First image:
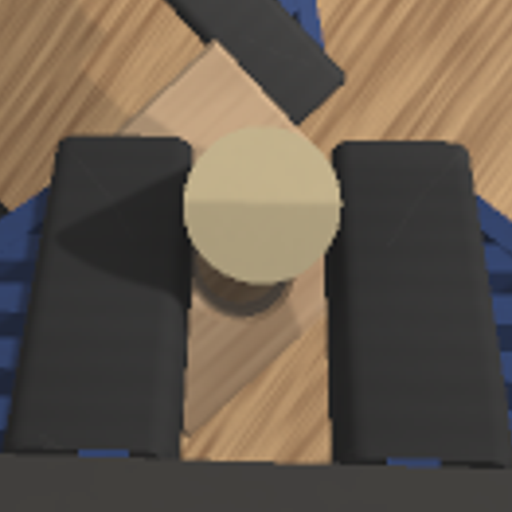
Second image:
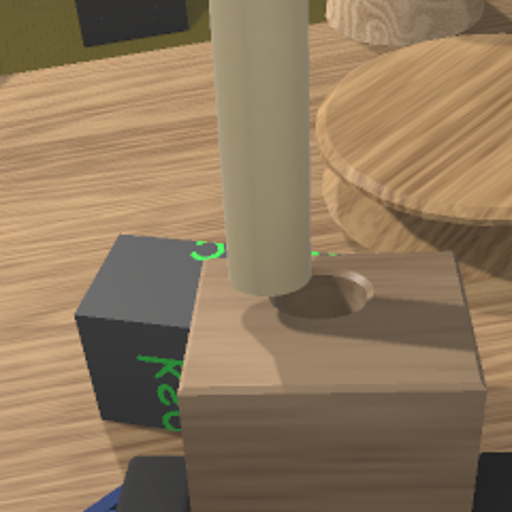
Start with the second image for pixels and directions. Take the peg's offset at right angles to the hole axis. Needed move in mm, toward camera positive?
-2.9 mm

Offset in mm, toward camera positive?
2.9 mm

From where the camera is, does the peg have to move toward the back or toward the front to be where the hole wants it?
back

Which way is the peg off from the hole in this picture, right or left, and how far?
Left, 5.3 mm

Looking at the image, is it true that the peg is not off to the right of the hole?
Yes
